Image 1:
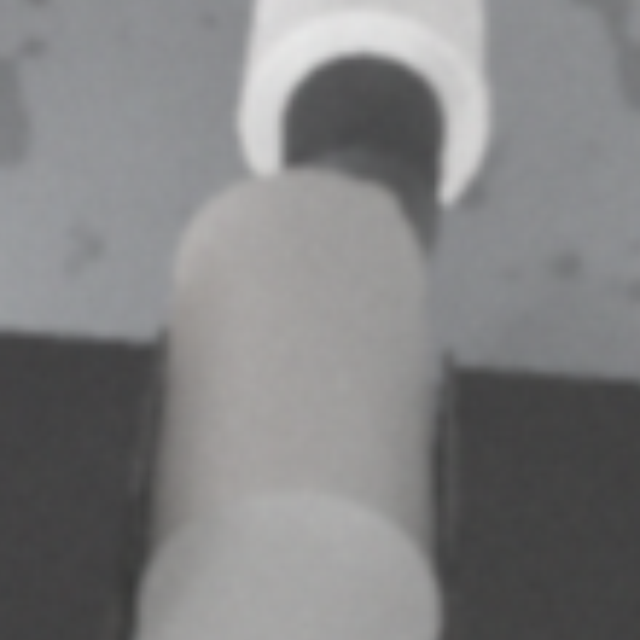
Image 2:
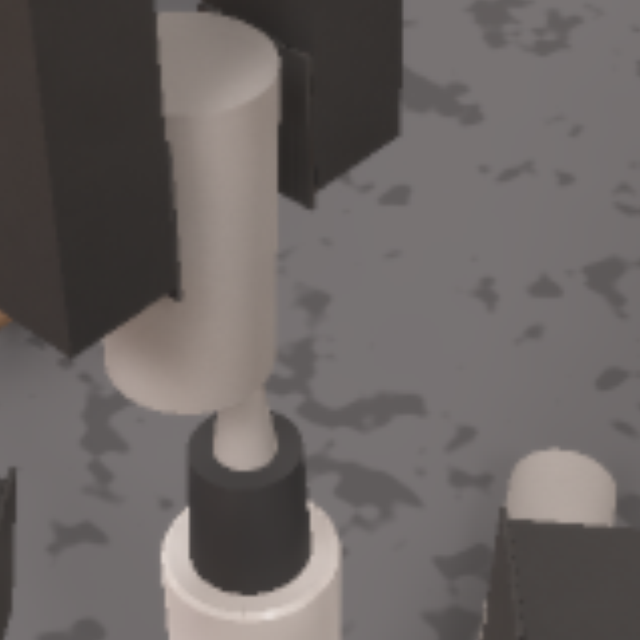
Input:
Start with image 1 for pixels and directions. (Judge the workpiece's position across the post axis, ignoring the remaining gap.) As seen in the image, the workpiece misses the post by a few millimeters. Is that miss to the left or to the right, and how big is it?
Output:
To the left, 3.7 mm
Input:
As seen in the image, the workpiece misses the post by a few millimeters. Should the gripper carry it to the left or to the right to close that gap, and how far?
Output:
To the right, 3.7 mm
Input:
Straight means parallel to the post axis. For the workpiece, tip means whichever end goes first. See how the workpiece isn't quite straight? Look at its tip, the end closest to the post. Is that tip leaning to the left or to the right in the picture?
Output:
Left
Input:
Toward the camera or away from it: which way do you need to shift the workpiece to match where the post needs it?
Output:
Away
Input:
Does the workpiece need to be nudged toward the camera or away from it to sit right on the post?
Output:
Away from it
